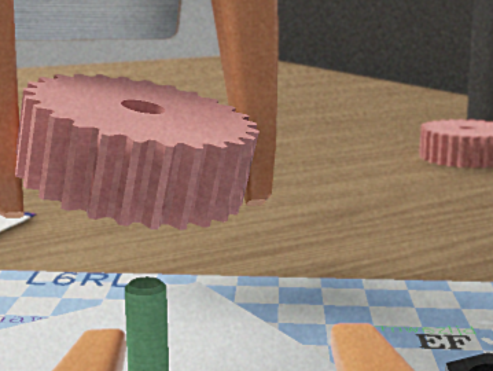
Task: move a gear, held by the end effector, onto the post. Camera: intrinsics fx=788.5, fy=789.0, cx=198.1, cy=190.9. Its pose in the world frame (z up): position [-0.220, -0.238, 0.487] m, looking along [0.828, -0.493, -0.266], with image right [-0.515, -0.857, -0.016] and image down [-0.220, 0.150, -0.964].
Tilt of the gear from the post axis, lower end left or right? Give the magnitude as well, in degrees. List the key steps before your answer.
Lower end at (130, 180)
10 mm back along its center line: (137, 143)
If it were straight, that would be at (128, 141)
The difference has a component of 8.0 px right
At about 4.03 px/mm, that's 8.0 / 4.03 = 2.0 mm
Its rear end leans asin(2.0 / 10) = 12° that way, so its lower end points left
Answer: left, 12 degrees
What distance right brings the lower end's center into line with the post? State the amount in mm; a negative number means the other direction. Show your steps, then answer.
Lower end at (130, 180), post at (145, 282)
Gap along the axis ≈ 21.4 mm
Pushed straight on, it lands at (133, 260)
Its miss has a component of 10.7 px left
Scale that way ≈ 4.0 px/mm
Offset = 10.7 / 4.0 = 2.7 mm
Answer: 2.7
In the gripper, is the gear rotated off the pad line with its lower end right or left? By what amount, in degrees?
left, 9 degrees
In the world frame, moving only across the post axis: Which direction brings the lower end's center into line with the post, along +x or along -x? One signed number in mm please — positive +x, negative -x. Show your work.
Move right ≈ 2.7 mm, along [-0.44, -0.90, 0.00]
Move farther from the camera ≈ -15.8 mm, along [0.90, -0.44, 0.00]
x: 2.7 × -0.44 + -15.8 × 0.9 = -15.4 mm
Answer: -15.4
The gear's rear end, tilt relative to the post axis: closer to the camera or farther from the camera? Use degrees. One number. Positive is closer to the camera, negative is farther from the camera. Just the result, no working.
6
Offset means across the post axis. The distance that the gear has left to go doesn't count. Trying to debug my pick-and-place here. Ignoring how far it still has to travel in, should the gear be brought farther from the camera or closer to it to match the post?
Closer
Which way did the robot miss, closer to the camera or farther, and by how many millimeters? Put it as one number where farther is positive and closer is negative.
+15.8 mm
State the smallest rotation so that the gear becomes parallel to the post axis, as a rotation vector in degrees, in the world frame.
[-8, 10, 0]
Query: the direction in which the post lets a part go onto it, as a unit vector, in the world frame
[0.00, 0.00, -1.00]
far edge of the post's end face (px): (144, 276)
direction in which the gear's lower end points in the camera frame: [-0.19, 0.92, 0.34]
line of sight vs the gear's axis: 70 degrees
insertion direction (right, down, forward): [0.02, 0.96, 0.27]
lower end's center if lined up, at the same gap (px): (142, 197)
